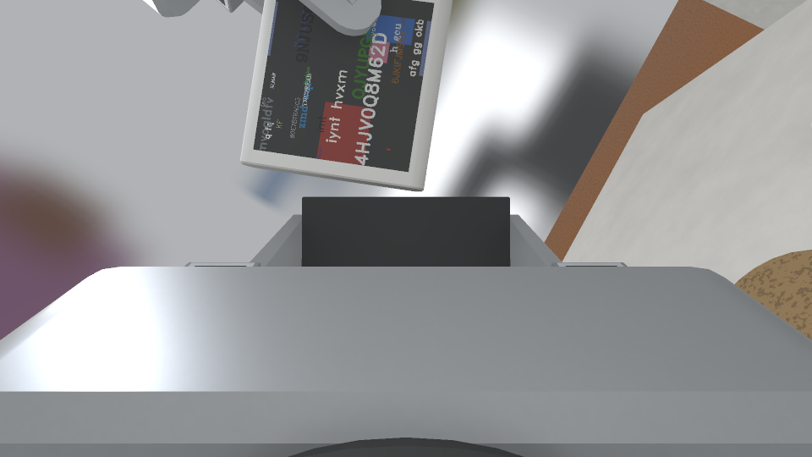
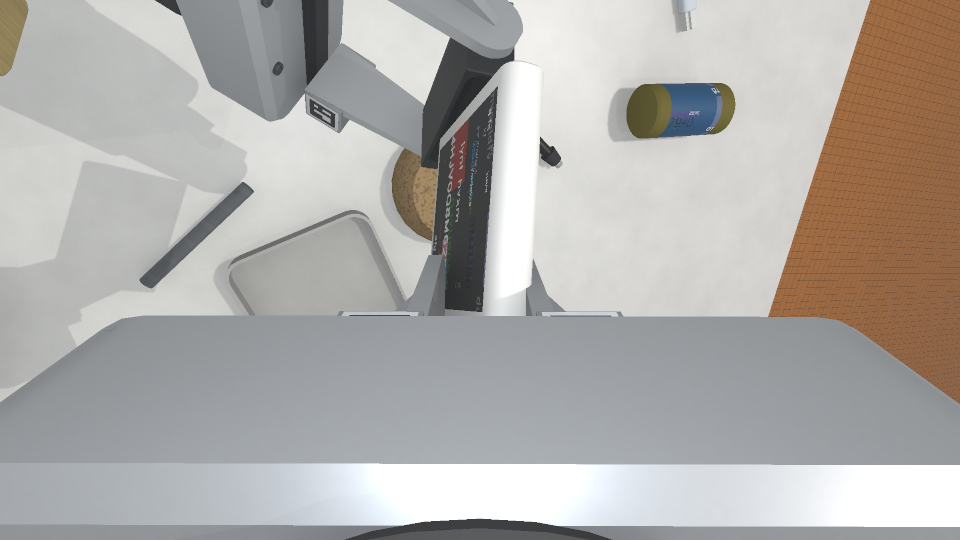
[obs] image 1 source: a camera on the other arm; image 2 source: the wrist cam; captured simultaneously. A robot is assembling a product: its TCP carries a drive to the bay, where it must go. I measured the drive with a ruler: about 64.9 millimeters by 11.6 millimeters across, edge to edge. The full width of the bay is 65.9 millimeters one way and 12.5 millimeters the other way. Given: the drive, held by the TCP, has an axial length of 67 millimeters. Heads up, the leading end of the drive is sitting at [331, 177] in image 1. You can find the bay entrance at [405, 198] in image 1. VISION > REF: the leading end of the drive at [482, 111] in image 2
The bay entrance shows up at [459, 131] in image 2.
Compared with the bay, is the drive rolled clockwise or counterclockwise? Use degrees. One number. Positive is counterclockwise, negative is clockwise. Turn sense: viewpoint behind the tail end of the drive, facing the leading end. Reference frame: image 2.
-3

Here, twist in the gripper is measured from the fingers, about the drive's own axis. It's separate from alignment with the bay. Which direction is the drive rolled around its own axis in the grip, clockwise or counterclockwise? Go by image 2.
Clockwise

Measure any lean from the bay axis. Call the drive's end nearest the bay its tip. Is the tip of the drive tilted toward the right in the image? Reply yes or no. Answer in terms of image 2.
yes

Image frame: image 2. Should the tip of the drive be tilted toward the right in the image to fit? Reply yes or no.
no

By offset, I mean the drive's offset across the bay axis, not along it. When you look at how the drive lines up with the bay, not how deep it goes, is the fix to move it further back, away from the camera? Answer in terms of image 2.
Yes

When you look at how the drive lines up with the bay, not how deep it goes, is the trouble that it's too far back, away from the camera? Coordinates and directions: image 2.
No

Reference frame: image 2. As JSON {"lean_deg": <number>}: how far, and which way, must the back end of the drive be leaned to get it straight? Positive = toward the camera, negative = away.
{"lean_deg": 8}

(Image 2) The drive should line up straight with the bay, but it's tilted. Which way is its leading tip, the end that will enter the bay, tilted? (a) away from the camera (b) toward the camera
b

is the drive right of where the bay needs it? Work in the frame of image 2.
yes

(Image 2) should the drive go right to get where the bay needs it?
no
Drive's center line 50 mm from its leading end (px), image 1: [353, 36]
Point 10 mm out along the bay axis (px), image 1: [405, 170]
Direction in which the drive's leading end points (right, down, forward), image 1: [-0.15, 0.99, 0.00]
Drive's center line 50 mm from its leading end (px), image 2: [471, 271]
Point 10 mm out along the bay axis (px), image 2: [459, 156]
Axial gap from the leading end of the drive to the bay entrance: 7.4 mm
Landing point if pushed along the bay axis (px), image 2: [482, 90]
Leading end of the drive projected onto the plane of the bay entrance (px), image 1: [331, 198]

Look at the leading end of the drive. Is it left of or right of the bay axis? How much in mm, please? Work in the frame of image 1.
Left, 25.8 mm
